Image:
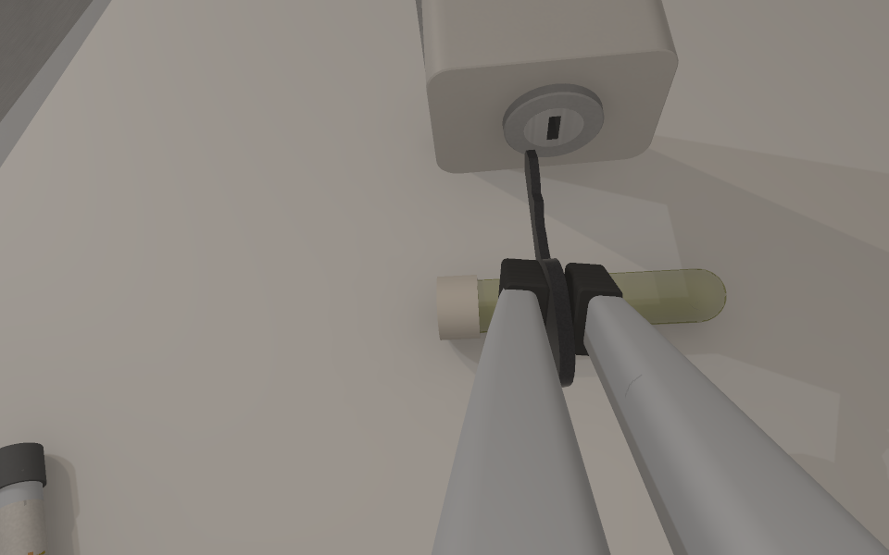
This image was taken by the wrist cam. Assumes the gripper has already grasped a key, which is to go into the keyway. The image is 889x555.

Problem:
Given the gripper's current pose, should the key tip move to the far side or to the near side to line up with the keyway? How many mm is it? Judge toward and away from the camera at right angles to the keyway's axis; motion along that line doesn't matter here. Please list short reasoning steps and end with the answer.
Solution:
Tip at (529, 151), keyway at (553, 128)
Gap along the axis ≈ 3.1 mm
Pushed straight in, it lands at (528, 141)
Its miss has a component of 8.2 px to the far side
Scale that way ≈ 2.65 px/mm
Offset = 8.2 / 2.65 = 3.1 mm
Answer: Near side, 3.1 mm
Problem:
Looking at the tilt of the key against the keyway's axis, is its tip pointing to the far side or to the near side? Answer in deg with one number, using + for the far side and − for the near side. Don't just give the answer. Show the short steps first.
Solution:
If it were straight, the key would be seen about 54° from end-on
It's seen about 68° from end-on
Its tail end leans 68 - 54 = 14° to the far side, so its tip points to the near side
Answer: -14
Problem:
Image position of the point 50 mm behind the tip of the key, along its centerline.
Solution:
(557, 365)
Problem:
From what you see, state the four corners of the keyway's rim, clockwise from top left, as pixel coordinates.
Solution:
(549, 116), (561, 115), (557, 138), (546, 139)
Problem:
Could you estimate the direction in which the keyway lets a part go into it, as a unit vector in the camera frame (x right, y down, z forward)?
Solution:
[-0.05, -0.90, 0.44]
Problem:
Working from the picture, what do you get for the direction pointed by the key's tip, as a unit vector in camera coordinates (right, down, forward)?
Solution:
[-0.09, -0.97, 0.21]
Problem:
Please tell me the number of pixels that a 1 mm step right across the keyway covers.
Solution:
4.4
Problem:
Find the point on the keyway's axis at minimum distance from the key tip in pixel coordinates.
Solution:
(555, 139)
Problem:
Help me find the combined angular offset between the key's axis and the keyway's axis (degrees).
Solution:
14°
